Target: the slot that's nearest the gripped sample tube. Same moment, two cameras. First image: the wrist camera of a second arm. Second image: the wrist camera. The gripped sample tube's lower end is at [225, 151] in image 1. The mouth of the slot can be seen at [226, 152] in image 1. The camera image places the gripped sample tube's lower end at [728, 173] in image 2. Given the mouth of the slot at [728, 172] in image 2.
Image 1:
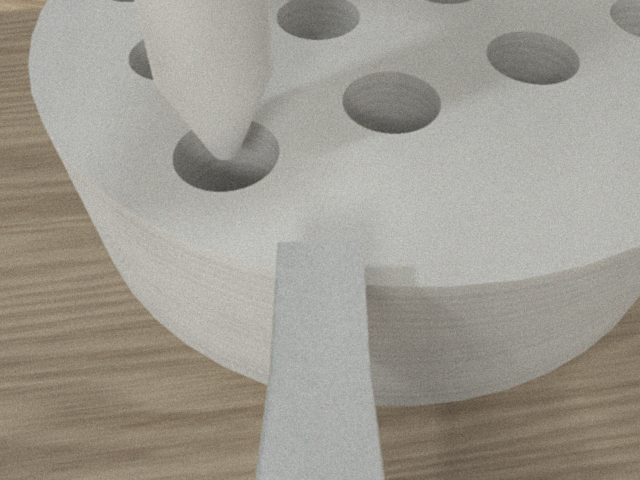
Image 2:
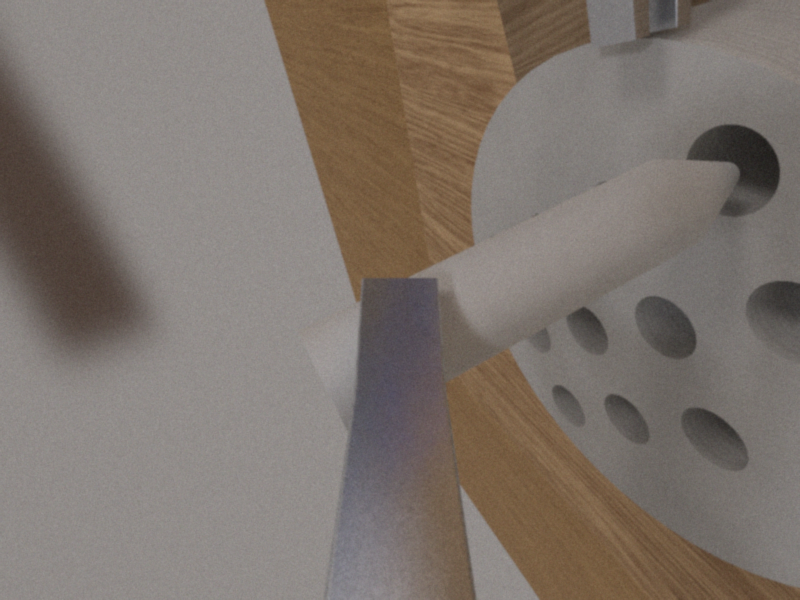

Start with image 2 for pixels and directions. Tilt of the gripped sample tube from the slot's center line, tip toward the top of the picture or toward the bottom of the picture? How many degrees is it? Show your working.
Tip at [728, 173]
50 mm back along its center line: [601, 239]
If it were straight, that would be at [603, 234]
The difference has a component of 3.7 px toward the bottom of the picture
At about 3.57 px/mm, that's 3.7 / 3.57 = 1.0 mm
Its tail end leans asin(1.0 / 50) = 1° that way, so its tip points toward the top of the picture
So: Up, 1°
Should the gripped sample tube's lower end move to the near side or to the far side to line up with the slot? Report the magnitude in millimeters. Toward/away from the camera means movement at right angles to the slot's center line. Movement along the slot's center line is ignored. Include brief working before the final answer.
Image 2: tip at [728, 173], slot at [728, 172]
Image 1: tip at [225, 151], slot at [226, 152]
Let g be the gap along the axis, d the offset away from image 2's camera, and s the offset downward in image 2
s ≈ 0.3 mm
In image 2 it looks 0.2 mm out along the axis: 0.62 g + 0.78 d = 0.2
In image 1 it looks -0.1 mm across the axis (right is positive): 0.96 d - 0.3 s = -0.1
Solving: g = 0.3 mm, d = 0.0 mm
So: 0.0 mm
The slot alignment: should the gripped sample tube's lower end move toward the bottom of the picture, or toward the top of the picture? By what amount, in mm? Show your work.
Tip at [728, 173], slot at [728, 172]
Gap along the axis ≈ 0.3 mm
Pushed straight in, it lands at [729, 173]
Its miss has a component of 0.9 px toward the bottom of the picture
Scale that way ≈ 3.27 px/mm
Offset = 0.9 / 3.27 = 0.3 mm
So: Up, 0.3 mm
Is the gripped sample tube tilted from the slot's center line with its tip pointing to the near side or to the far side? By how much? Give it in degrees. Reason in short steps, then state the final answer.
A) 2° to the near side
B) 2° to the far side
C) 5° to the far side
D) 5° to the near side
Tip at [728, 173]
50 mm back along its center line: [601, 239]
If it were straight, that would be at [603, 234]
The difference has a component of 4.8 px to the far side
At about 2.45 px/mm, that's 4.8 / 2.45 = 2.0 mm
Its tail end leans asin(2.0 / 50) = 2° that way, so its tip points to the near side
So: A
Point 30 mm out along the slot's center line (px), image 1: [207, 55]
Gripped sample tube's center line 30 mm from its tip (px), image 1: [210, 51]
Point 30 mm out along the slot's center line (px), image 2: [656, 207]
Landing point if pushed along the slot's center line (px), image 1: [225, 152]
